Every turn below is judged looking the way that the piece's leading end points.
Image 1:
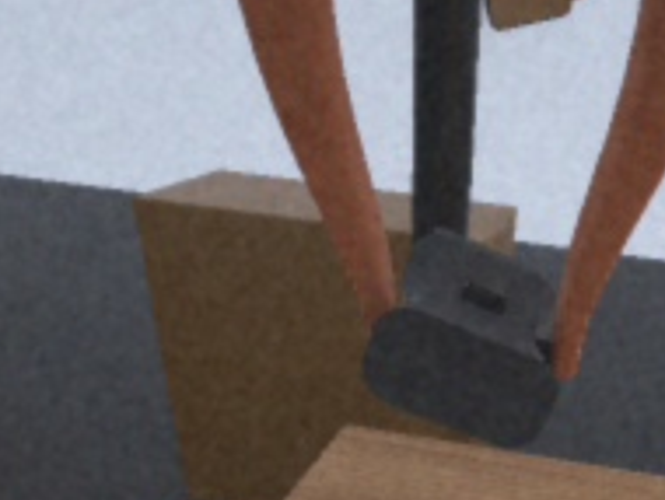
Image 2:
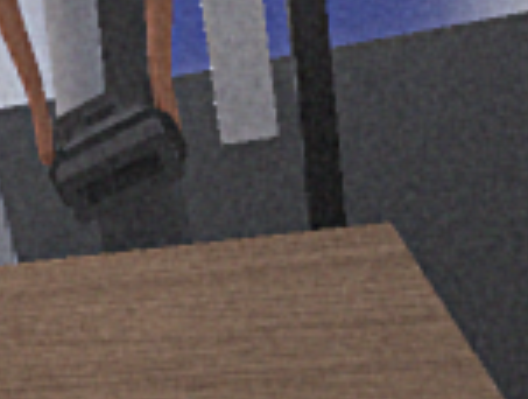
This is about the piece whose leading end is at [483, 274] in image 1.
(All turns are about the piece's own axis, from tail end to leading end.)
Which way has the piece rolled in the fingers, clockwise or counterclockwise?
Clockwise
